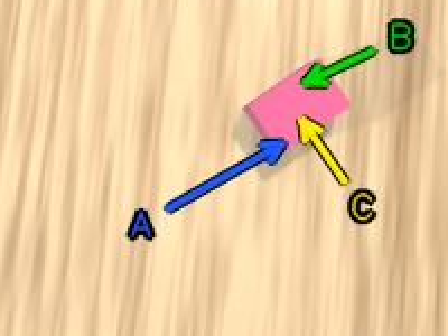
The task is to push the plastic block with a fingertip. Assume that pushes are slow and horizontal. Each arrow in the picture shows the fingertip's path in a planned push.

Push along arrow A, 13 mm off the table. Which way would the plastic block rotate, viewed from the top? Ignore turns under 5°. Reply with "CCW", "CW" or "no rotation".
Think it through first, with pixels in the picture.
The push goes from [168, 208] to [282, 143].
In the picture, it goes mostly right.
The center of mass is at [295, 106].
The push's line passes below the center of mass.
Pushing right, below the center of mass, turns it counterclockwise.
Answer: CCW
